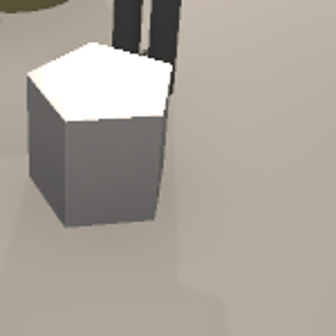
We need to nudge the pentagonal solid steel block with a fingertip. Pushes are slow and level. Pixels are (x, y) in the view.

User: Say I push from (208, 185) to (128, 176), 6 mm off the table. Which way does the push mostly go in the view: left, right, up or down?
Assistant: left

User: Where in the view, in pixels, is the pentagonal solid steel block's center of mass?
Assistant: (102, 135)

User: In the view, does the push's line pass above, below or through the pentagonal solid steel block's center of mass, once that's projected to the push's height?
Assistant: Through it

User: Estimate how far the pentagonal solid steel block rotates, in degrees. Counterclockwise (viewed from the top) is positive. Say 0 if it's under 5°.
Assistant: 0
